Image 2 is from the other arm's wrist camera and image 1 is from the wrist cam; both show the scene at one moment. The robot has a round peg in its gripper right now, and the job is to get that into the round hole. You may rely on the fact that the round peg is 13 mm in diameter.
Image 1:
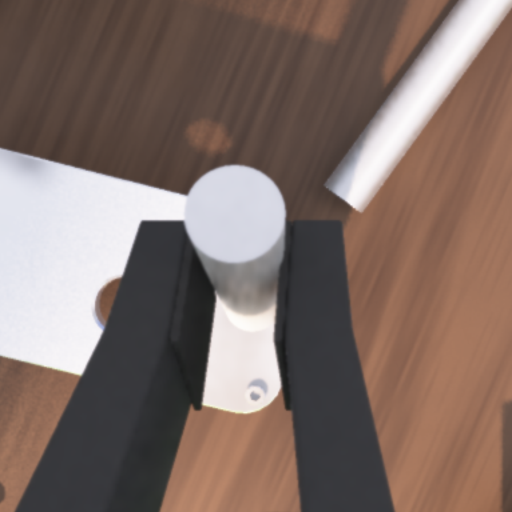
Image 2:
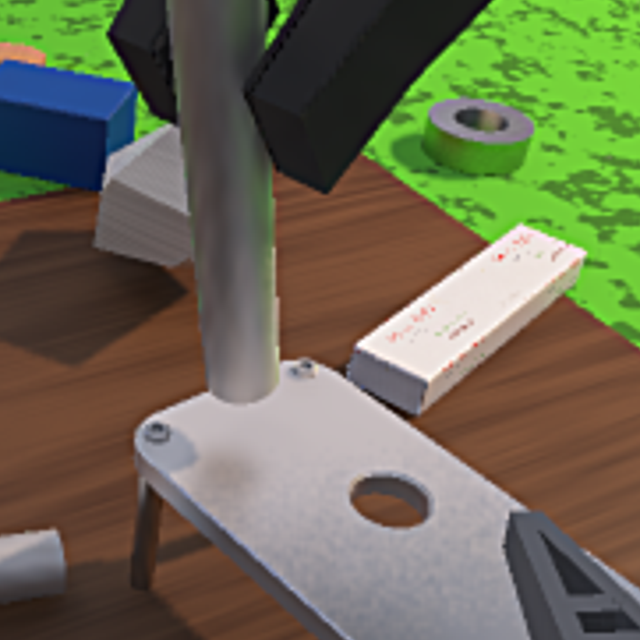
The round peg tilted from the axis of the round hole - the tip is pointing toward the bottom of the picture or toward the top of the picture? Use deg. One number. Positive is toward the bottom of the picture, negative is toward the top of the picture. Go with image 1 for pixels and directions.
+13

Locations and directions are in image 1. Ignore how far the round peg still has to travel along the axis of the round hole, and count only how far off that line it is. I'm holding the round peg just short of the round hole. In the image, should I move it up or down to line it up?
down
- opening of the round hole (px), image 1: [123, 306]
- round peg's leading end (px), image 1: [253, 302]
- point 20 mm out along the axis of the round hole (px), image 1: [101, 316]
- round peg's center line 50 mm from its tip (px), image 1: [245, 266]
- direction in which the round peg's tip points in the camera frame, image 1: [-0.11, 0.19, 0.98]
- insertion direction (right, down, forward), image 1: [-0.05, -0.04, 1.00]
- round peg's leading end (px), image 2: [242, 378]
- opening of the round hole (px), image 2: [391, 498]
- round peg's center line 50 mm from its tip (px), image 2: [225, 128]
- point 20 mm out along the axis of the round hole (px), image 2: [418, 406]
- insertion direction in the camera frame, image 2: [-0.05, 0.72, 0.69]
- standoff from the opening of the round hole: 10 mm
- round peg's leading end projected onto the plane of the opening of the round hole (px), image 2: [235, 424]
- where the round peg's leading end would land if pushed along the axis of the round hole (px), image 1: [257, 298]

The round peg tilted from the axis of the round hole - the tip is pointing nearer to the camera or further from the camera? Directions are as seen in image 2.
further

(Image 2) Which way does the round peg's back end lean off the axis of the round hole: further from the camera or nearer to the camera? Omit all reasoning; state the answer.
nearer
